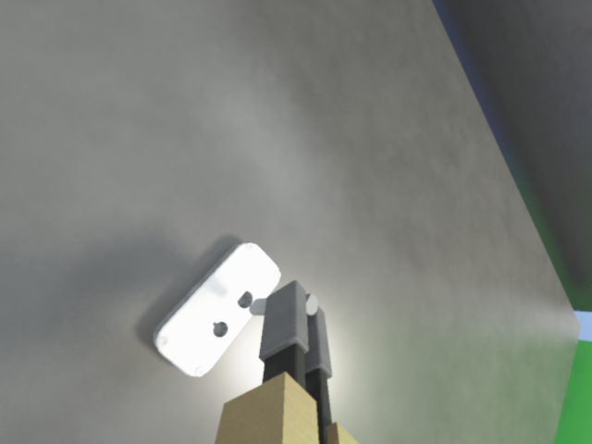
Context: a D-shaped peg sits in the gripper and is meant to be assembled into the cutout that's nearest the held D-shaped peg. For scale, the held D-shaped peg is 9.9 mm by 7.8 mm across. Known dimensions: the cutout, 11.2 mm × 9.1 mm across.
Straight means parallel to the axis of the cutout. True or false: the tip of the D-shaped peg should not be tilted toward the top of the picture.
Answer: False
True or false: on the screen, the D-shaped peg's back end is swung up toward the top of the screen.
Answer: True
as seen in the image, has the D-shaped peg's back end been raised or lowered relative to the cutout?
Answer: it's been raised.
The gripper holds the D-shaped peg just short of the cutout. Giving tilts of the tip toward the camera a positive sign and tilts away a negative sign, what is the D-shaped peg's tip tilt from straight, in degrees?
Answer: +10°
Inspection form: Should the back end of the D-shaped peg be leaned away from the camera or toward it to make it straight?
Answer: The back end should be leaned 10° toward the camera.
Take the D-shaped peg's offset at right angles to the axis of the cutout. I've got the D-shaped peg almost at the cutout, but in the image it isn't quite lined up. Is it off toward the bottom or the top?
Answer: bottom
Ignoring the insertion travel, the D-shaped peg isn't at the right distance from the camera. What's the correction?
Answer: Move it farther from the camera.
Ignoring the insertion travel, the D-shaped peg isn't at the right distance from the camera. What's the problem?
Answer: It's too close to the camera.
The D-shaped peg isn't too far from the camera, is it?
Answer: No, it isn't.
